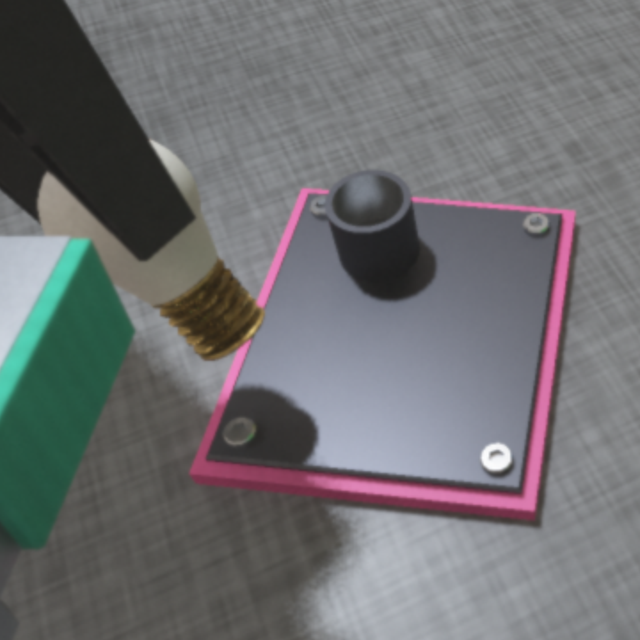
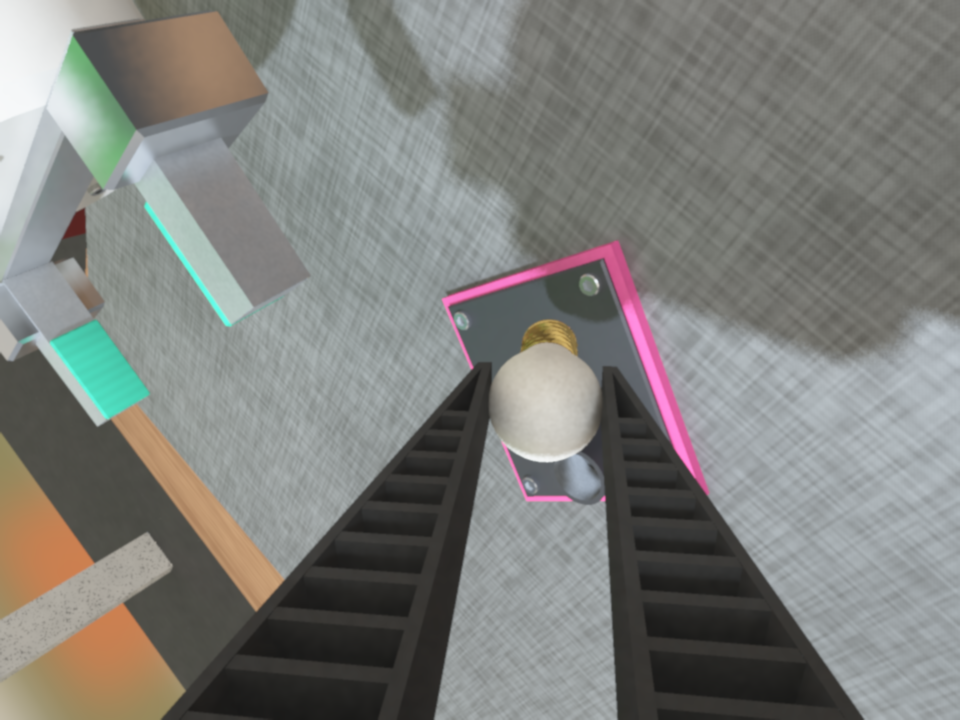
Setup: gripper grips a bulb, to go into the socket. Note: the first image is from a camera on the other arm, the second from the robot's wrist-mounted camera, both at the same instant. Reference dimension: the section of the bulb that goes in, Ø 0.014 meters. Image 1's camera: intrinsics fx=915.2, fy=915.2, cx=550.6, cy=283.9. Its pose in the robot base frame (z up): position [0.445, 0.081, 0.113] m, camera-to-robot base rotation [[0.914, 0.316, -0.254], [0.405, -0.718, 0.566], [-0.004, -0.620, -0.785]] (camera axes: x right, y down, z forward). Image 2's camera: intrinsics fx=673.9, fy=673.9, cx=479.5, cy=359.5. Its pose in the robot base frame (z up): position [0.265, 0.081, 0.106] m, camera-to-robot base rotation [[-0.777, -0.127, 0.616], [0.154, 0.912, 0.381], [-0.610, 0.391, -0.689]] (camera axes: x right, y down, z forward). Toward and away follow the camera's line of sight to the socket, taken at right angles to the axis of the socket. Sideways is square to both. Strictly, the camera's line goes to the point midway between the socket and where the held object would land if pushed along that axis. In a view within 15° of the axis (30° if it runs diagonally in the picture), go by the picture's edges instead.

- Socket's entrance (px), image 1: (367, 200)
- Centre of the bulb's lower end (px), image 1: (233, 335)
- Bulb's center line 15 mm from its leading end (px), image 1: (179, 272)
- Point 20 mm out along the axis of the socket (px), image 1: (351, 128)
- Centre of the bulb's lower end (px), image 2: (549, 343)
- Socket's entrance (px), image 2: (576, 476)
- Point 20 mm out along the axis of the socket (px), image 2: (537, 516)
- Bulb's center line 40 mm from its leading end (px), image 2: (543, 432)
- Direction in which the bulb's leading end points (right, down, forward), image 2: [0.12, -0.46, 0.88]
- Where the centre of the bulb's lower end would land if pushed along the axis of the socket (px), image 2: (562, 334)
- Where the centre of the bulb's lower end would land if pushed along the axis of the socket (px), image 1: (243, 354)
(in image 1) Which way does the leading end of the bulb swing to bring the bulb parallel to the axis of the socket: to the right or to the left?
Left
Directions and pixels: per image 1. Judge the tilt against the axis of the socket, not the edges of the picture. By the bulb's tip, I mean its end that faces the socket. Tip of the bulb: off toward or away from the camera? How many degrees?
Toward, 25°
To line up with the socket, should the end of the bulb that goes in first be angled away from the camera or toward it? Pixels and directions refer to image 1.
away
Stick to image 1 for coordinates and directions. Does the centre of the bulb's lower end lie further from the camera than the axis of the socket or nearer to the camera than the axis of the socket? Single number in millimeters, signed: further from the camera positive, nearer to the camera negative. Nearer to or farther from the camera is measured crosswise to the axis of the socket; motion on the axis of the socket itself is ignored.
-29
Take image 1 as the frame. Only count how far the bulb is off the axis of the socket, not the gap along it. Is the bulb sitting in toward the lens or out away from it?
in
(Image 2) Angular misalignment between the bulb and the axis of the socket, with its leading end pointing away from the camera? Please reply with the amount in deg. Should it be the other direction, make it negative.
21
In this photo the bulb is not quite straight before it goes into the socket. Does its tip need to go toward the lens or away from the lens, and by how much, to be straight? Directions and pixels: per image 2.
Toward the lens, 21°
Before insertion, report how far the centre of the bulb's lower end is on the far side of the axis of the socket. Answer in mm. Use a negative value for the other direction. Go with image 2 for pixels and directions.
-30
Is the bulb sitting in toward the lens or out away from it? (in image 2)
in
